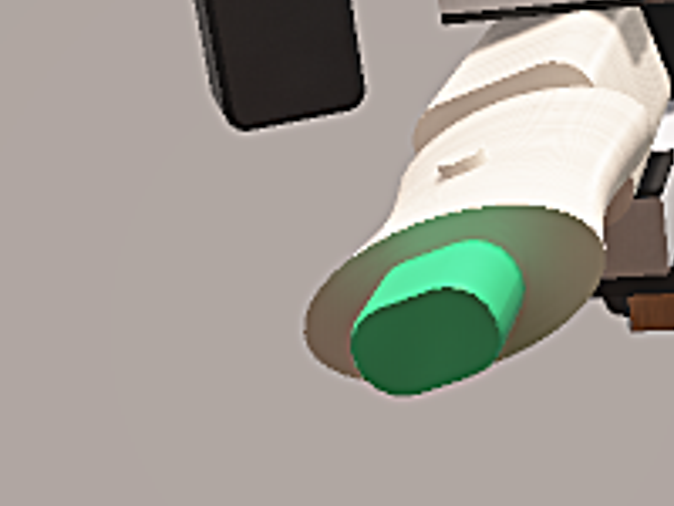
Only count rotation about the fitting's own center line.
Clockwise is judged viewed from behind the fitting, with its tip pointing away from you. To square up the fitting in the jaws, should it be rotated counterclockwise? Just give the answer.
yes

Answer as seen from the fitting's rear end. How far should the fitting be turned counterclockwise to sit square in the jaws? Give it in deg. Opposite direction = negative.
16
